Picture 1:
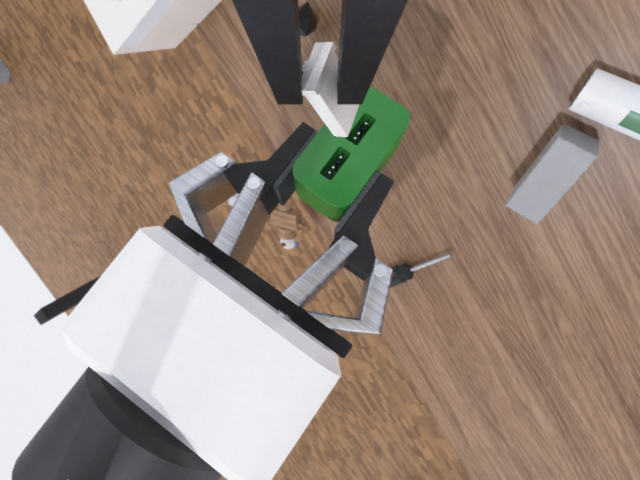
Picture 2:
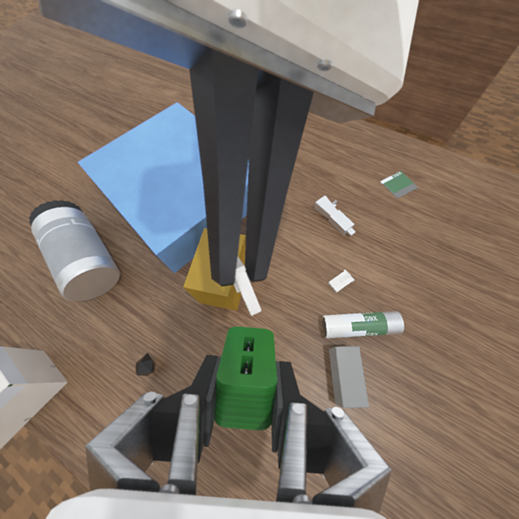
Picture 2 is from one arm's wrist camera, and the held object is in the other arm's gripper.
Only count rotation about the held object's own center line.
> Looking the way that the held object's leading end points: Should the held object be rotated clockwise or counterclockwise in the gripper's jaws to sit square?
counterclockwise
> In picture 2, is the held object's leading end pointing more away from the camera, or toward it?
away
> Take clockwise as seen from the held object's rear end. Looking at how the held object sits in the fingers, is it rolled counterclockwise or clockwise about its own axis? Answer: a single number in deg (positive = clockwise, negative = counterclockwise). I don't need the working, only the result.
21
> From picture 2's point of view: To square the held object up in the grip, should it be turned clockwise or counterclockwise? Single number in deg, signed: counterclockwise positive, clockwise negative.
21
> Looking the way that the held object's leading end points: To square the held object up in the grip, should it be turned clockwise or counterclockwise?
counterclockwise
